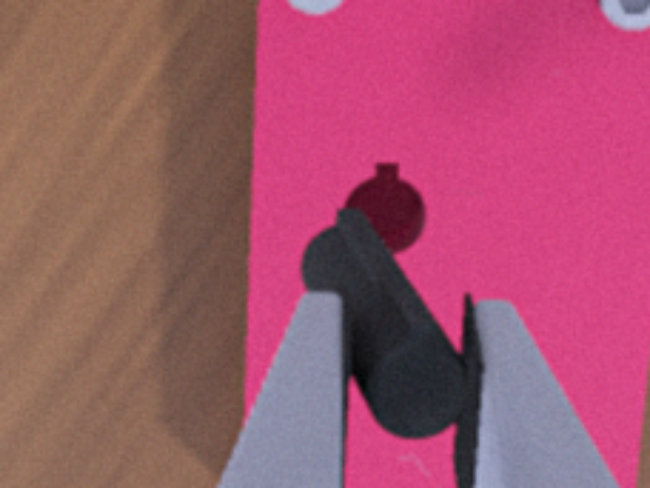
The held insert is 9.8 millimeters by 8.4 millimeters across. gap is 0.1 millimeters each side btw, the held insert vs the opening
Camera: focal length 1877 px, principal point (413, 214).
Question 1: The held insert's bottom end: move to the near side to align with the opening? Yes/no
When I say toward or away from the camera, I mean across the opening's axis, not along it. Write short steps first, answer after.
Tip at (343, 264), opening at (384, 215)
Gap along the axis ≈ 20.4 mm
Pushed straight in, it lands at (344, 197)
Its miss has a component of 19.9 px to the near side
Scale that way ≈ 9.25 px/mm
Offset = 19.9 / 9.25 = 2.2 mm
So: No
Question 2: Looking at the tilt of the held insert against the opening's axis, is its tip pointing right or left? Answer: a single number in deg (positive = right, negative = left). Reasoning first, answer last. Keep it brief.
Tip at (343, 264)
30 mm back along its center line: (420, 392)
If it were straight, that would be at (343, 394)
The difference has a component of 77.6 px right
At about 12.92 px/mm, that's 77.6 / 12.92 = 6.0 mm
Its back end leans asin(6.0 / 30) = 12° that way, so its tip points left
So: -12
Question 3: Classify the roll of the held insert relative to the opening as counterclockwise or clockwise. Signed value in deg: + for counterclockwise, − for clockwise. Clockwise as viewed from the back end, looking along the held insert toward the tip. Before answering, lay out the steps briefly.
Across its tip, its midline runs from (304, 264) to (382, 263)
Matched to the opening, that would run from (304, 264) to (382, 263)
So it's rolled about 0°
So: 0
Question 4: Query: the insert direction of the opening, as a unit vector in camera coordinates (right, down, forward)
[-0.03, -0.31, 0.95]
